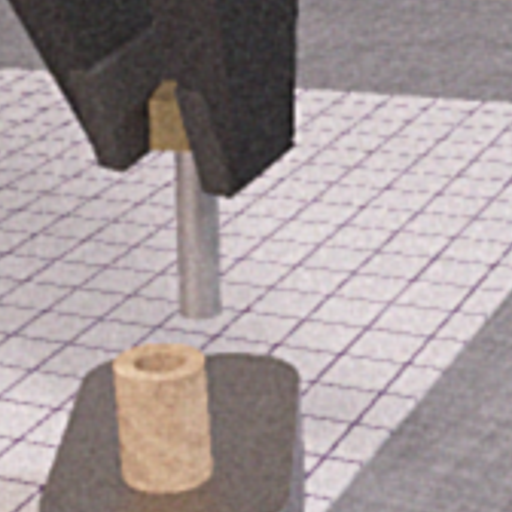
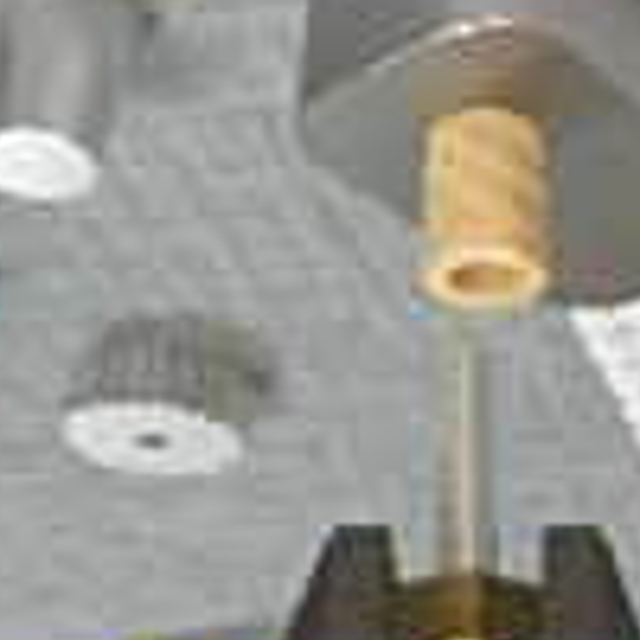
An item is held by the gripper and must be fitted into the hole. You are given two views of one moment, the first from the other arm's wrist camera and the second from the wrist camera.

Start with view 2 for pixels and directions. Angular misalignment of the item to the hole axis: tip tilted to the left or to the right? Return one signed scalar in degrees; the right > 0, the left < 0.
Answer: -1
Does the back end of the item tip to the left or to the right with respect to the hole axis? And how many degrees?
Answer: 1° right
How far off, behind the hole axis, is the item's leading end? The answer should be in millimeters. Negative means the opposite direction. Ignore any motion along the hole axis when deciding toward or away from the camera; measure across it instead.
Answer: +6.8
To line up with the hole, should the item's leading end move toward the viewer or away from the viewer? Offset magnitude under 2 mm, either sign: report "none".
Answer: Toward
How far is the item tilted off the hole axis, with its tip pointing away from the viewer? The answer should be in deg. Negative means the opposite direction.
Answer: -5
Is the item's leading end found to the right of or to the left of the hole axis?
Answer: Left
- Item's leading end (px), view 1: (200, 312)
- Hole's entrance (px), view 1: (158, 361)
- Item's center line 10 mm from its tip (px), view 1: (198, 243)
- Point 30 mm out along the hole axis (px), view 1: (142, 154)
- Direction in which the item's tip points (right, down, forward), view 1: [0.04, 0.98, 0.19]
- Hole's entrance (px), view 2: (485, 279)
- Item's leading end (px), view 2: (465, 355)
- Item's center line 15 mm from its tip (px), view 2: (466, 494)
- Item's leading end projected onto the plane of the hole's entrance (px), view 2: (466, 310)
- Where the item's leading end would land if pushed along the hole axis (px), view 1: (202, 348)
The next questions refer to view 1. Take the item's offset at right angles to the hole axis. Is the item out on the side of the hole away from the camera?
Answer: Yes
